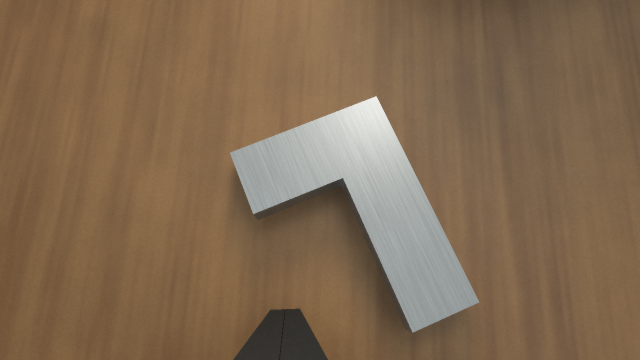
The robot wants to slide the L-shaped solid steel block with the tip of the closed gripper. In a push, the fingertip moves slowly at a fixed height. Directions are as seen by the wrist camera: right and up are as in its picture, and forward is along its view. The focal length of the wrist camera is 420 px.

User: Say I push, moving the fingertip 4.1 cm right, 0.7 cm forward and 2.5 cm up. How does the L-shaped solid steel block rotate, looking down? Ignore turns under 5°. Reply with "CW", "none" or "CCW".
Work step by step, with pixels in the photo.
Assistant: The push goes from [286, 319] to [414, 236].
In the photo, it goes mostly right.
The center of mass is at [359, 197].
The push's line passes below the center of mass.
Pushing right, below the center of mass, turns it counterclockwise.
Answer: CCW

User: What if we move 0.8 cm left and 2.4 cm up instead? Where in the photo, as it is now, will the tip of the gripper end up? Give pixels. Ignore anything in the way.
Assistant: [259, 242]
